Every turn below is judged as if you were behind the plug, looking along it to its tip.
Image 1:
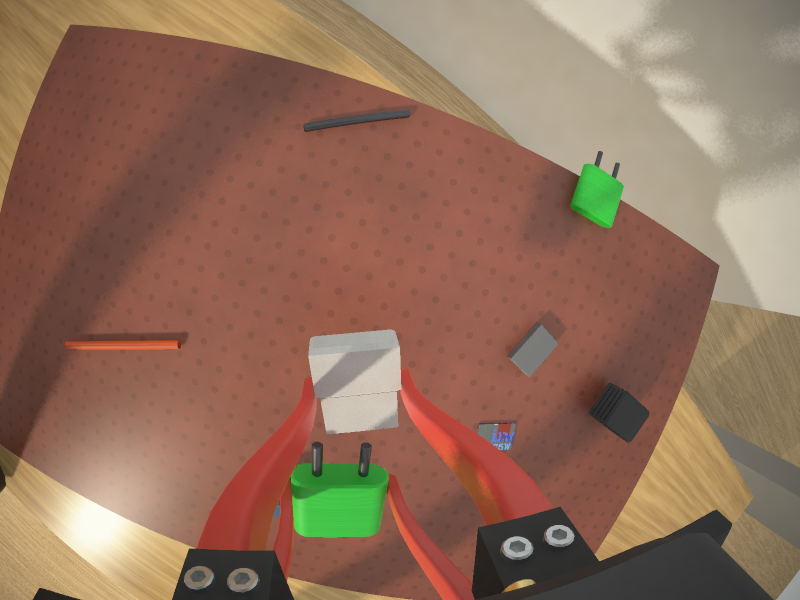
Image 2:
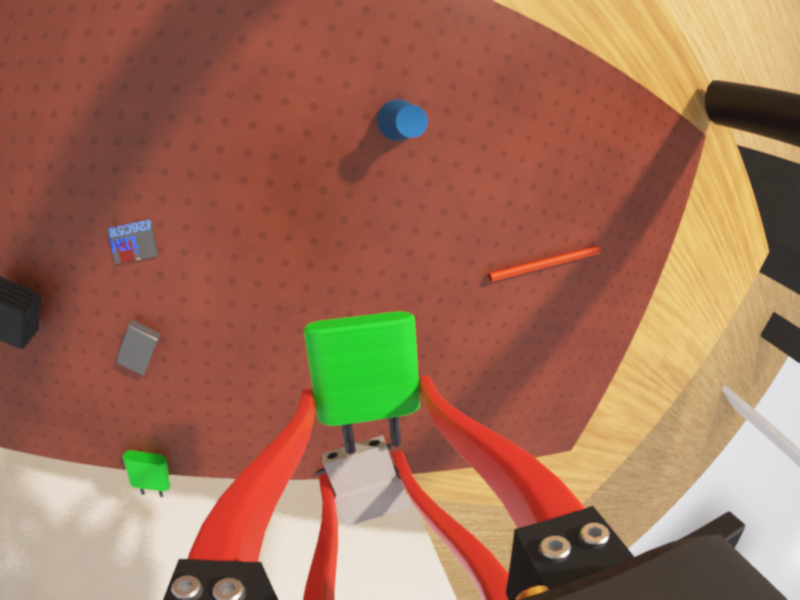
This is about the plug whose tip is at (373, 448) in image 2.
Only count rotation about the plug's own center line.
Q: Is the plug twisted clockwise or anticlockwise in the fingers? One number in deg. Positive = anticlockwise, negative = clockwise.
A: +5

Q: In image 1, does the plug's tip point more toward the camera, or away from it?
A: toward
